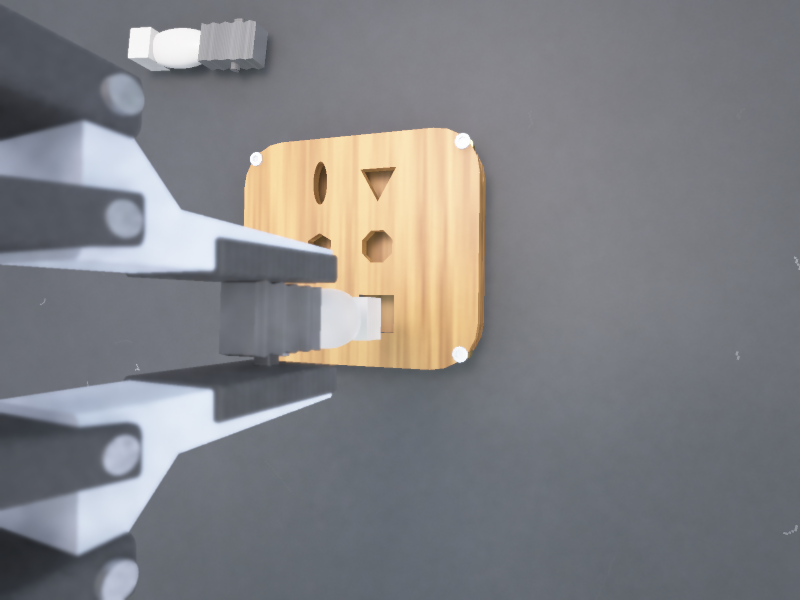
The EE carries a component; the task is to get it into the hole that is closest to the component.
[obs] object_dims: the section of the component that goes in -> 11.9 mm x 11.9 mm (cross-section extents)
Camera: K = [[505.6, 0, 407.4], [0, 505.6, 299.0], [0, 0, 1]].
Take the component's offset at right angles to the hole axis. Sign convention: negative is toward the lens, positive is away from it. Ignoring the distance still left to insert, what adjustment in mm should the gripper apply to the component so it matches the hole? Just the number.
4
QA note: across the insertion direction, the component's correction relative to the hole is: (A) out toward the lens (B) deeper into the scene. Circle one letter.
B
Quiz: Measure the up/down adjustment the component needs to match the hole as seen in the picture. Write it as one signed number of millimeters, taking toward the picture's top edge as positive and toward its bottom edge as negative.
+1 mm
